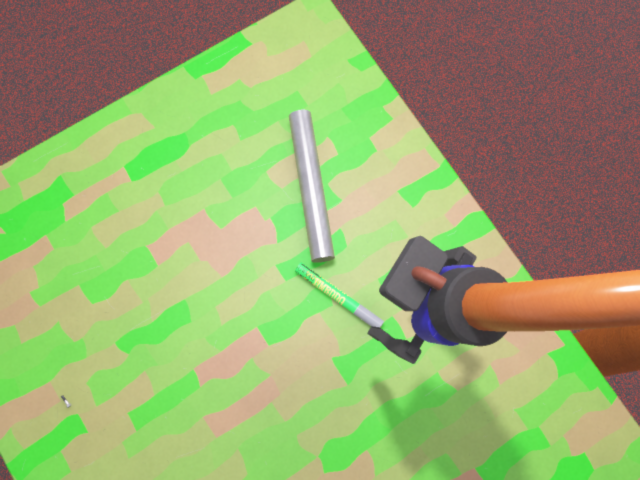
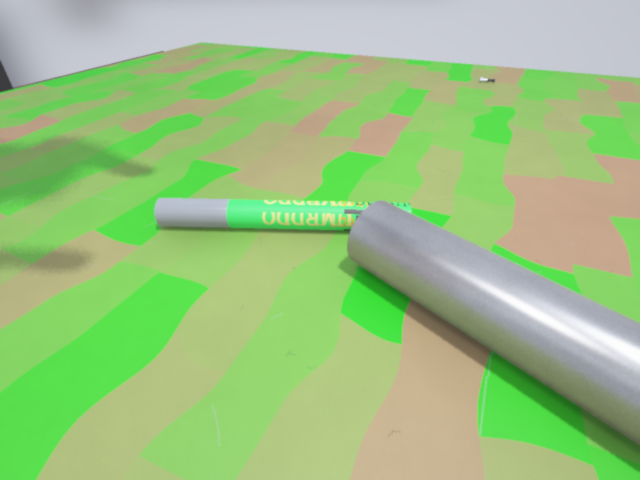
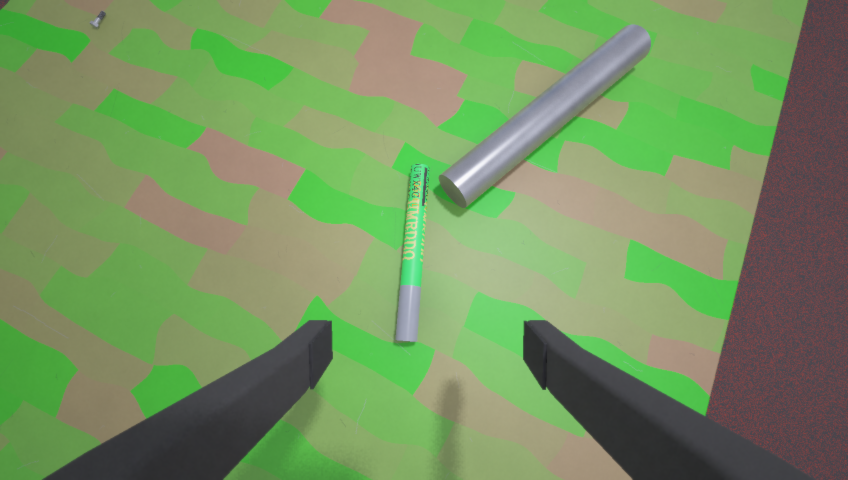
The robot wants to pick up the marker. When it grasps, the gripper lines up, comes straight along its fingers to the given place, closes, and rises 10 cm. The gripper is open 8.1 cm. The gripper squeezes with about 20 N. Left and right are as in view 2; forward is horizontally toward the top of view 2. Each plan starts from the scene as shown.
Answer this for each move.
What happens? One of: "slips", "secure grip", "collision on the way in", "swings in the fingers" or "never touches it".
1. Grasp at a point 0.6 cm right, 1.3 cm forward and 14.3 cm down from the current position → collision on the way in
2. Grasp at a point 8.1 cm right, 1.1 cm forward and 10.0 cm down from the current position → never touches it
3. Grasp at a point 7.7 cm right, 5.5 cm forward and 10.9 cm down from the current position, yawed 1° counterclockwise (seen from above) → collision on the way in
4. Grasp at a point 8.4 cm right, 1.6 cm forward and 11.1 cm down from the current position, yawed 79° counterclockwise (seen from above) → collision on the way in
